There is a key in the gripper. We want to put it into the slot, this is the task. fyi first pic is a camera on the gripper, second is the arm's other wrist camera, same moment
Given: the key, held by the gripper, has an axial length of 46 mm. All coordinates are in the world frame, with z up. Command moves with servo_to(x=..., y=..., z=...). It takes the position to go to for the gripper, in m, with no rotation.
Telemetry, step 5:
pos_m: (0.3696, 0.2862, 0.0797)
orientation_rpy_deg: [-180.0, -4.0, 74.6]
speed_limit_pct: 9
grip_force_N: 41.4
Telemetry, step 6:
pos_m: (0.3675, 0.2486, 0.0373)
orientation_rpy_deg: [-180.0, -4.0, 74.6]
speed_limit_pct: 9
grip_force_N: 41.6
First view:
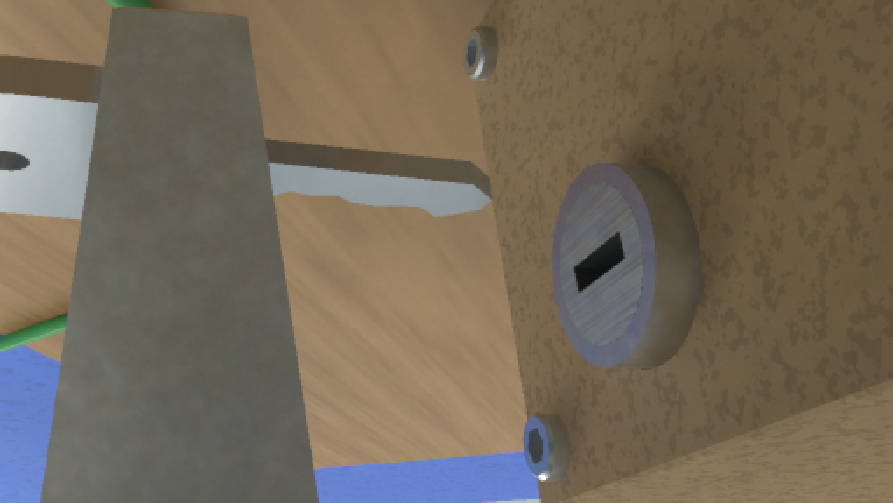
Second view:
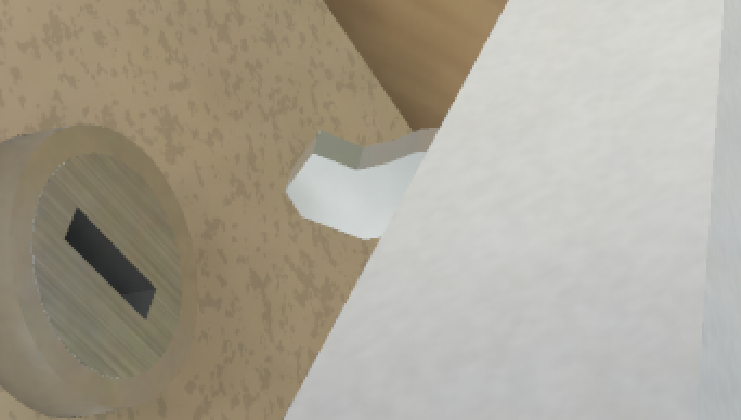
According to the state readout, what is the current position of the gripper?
(0.3675, 0.2486, 0.0373)
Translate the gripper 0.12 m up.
servo_to(x=0.3675, y=0.2486, z=0.1573)
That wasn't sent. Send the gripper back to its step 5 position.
servo_to(x=0.3696, y=0.2862, z=0.0797)
